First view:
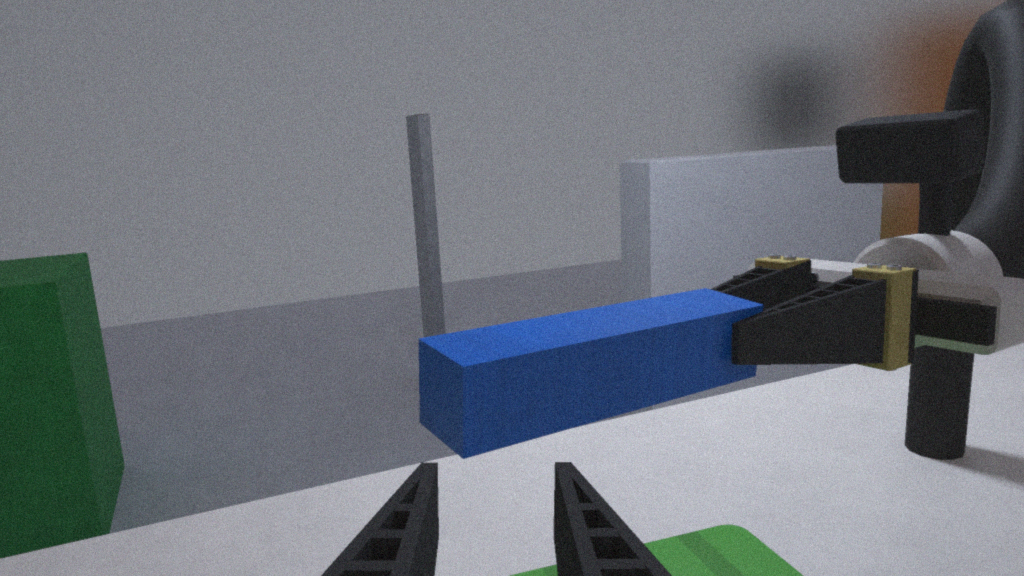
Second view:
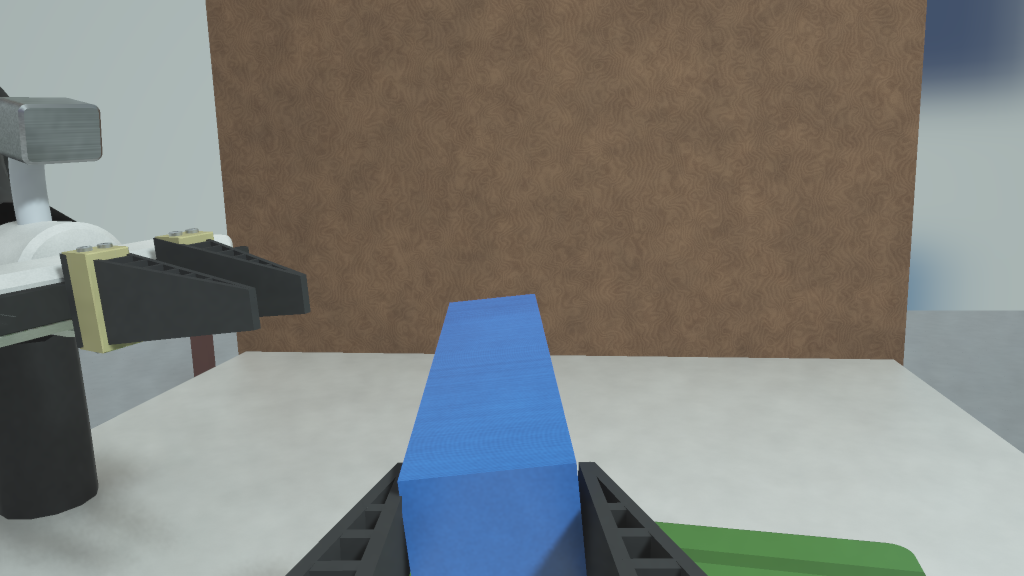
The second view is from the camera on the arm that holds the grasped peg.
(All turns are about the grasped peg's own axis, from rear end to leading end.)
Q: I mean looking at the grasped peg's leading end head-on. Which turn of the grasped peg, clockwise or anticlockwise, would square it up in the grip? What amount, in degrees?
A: 6 degrees anticlockwise

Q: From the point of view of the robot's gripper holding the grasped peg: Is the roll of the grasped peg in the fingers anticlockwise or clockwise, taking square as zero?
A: Anticlockwise

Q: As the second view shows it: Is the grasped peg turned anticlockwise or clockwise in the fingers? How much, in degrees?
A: 6 degrees anticlockwise
